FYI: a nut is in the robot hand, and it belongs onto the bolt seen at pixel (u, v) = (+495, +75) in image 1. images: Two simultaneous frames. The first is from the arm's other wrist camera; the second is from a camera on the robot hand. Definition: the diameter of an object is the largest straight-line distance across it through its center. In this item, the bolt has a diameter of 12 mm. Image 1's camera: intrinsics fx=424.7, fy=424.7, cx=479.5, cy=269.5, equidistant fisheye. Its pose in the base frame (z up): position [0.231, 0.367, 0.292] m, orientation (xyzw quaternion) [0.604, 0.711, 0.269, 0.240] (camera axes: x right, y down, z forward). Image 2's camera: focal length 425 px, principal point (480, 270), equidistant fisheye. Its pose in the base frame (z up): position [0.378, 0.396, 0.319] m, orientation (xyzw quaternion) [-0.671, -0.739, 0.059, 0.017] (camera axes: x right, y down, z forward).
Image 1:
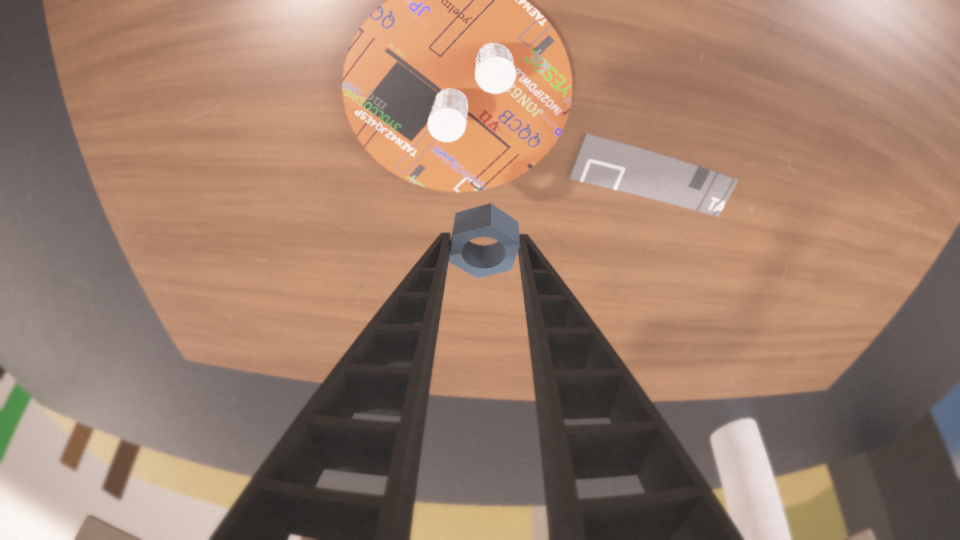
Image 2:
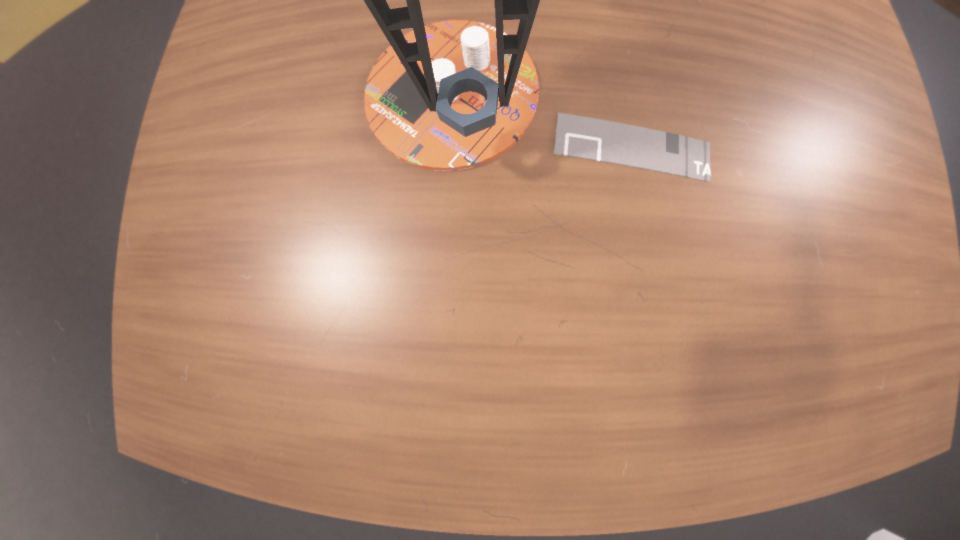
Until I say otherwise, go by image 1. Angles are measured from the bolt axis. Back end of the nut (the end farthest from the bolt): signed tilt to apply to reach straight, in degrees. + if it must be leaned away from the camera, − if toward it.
-4.7°
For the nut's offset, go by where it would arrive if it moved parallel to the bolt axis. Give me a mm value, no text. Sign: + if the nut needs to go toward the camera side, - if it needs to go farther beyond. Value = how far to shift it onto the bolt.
44.2
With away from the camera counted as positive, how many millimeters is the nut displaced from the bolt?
44.2 mm
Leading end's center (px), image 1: (483, 230)
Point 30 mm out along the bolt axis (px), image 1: (497, 111)
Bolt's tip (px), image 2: (474, 36)
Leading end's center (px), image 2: (469, 108)
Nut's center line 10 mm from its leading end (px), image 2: (467, 96)
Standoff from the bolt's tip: 15.8 mm
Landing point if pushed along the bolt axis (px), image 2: (472, 127)
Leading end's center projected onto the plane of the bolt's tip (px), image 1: (484, 202)
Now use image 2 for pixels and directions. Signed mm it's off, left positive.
5.4 mm
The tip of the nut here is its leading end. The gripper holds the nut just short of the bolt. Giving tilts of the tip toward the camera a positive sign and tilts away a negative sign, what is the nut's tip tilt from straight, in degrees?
-4.7°
